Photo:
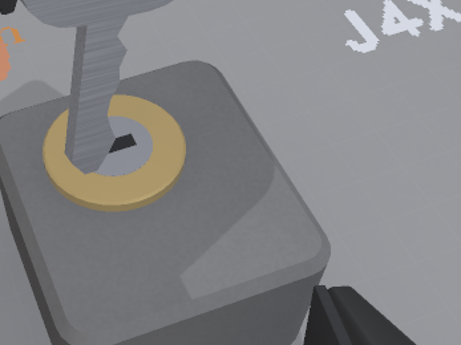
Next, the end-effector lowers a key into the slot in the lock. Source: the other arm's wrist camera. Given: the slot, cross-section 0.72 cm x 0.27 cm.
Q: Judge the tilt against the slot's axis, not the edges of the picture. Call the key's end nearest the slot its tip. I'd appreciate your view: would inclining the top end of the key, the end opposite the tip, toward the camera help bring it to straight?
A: Yes

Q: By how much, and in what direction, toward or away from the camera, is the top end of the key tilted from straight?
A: 7° away from the camera

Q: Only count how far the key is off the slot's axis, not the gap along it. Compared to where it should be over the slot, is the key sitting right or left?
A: left

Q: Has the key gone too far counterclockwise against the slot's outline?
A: Yes

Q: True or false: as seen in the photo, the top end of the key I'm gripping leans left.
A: False

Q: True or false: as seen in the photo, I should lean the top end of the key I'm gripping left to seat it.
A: True

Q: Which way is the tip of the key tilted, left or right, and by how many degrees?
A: Left, 9 degrees

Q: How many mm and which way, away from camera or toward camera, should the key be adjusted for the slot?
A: 11 mm away from the camera.
